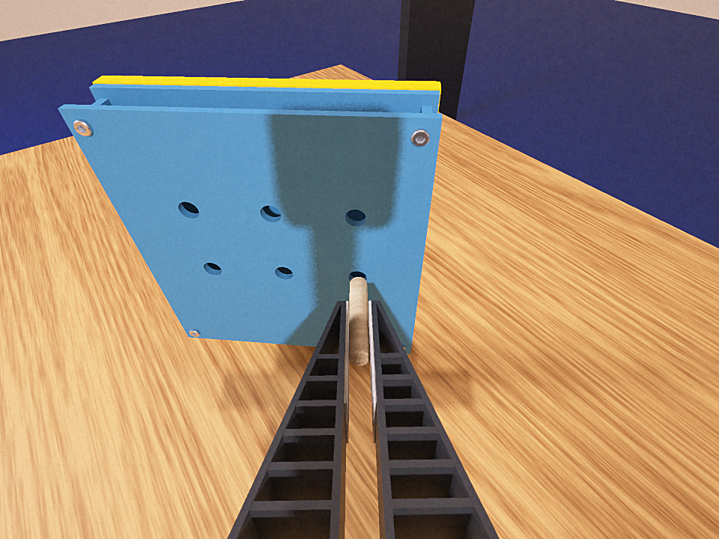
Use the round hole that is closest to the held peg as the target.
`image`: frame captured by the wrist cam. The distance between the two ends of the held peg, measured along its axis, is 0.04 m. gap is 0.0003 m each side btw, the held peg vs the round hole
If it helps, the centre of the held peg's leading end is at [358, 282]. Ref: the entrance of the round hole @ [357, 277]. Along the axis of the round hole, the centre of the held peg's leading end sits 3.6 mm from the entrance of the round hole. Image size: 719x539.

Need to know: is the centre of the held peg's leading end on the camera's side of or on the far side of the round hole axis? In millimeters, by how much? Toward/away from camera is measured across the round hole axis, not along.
camera's side, 1.0 mm
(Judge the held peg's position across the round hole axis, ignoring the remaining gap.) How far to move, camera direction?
1.0 mm away from the camera.
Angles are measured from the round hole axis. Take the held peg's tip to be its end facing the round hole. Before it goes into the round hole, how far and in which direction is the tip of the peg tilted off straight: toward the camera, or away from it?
12° away from the camera
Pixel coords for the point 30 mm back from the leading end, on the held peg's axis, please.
[359, 337]
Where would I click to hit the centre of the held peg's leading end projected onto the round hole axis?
[356, 284]
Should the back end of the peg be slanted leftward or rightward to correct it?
It should be slanted leftward.
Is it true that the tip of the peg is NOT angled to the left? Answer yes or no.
no
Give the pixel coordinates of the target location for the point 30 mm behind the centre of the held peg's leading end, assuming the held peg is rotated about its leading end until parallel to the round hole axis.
[349, 348]
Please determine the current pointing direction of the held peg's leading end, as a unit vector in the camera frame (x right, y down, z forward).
[-0.01, -0.57, 0.82]
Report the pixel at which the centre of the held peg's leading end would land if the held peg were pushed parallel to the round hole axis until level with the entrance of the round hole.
[359, 276]
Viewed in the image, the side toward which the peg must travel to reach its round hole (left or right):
Left
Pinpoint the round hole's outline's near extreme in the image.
[358, 271]
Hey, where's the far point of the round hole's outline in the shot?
[356, 283]
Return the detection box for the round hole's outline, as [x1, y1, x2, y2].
[348, 271, 366, 283]
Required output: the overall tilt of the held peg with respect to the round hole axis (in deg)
13°
